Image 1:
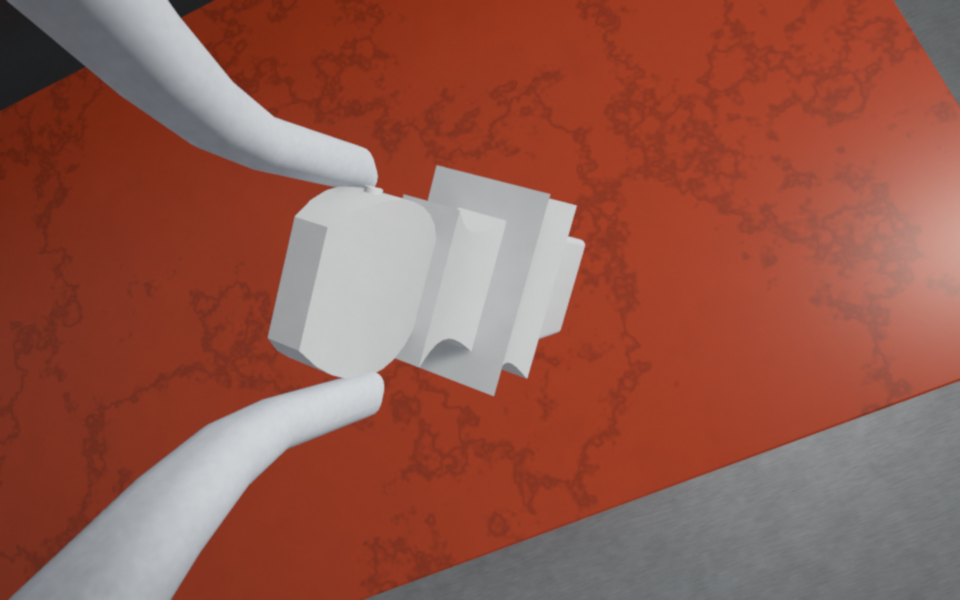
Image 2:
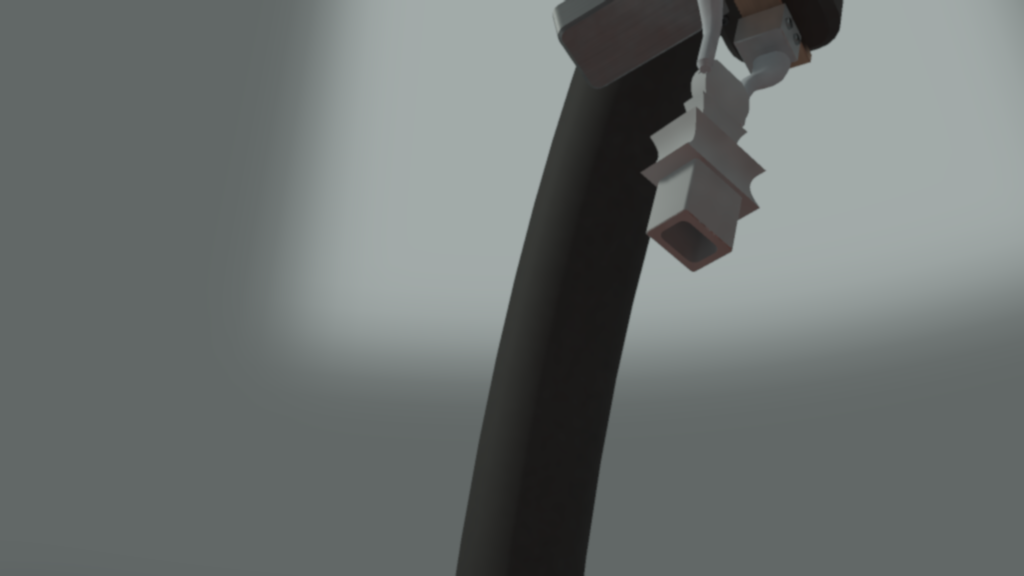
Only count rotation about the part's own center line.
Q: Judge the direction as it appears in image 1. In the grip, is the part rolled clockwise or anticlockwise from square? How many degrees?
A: clockwise, 18 degrees
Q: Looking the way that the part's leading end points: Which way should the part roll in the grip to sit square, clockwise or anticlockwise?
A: anticlockwise
